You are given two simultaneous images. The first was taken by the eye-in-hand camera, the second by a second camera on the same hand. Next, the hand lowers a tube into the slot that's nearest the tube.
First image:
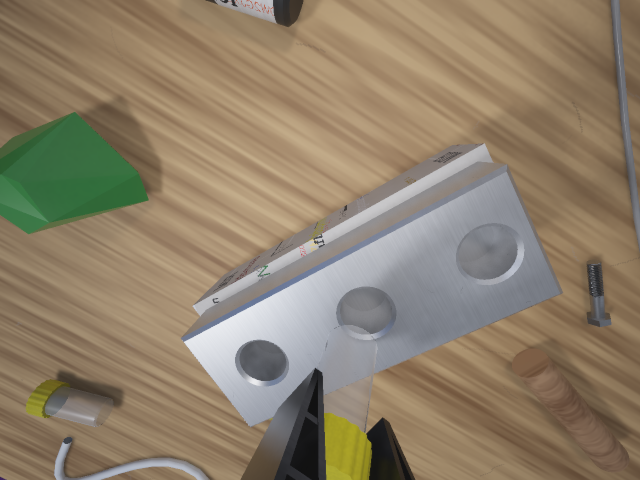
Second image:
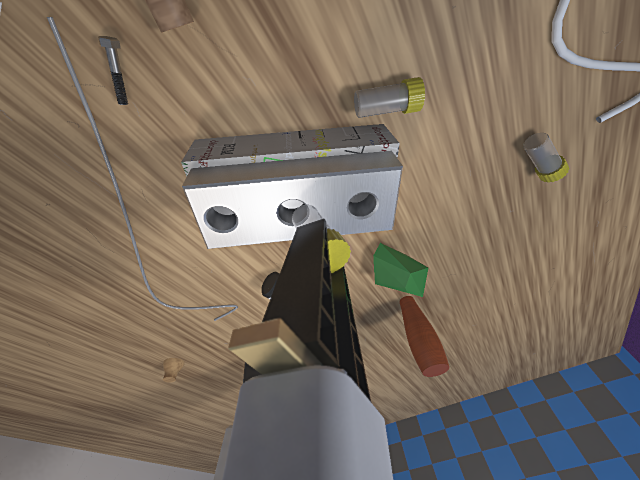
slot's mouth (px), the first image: x=366, y=313
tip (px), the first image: x=352, y=342
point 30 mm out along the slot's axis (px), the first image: x=371, y=370
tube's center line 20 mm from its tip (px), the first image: x=339, y=394
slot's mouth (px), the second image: x=292, y=213
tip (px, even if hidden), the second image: x=304, y=216
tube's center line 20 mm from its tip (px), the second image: x=315, y=233
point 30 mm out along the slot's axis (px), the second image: x=294, y=243
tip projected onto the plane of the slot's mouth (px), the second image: x=303, y=208
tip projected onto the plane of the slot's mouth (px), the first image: x=352, y=328

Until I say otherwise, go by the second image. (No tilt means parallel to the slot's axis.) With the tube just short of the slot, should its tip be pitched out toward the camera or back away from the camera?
Out toward the camera

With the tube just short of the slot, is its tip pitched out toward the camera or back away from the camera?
Back away from the camera

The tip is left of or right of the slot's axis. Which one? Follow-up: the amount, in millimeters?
7 mm right

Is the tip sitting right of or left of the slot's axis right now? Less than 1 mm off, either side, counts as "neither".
right

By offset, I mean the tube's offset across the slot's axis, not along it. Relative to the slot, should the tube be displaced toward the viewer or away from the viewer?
Away from the viewer

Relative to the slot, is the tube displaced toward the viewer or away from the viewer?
Toward the viewer

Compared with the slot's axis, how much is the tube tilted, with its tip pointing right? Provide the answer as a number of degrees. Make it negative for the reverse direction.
-14

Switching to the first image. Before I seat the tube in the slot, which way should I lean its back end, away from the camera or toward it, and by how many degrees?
Toward the camera, by 11 degrees.

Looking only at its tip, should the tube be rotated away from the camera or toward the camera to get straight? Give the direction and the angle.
Away from the camera, 11°
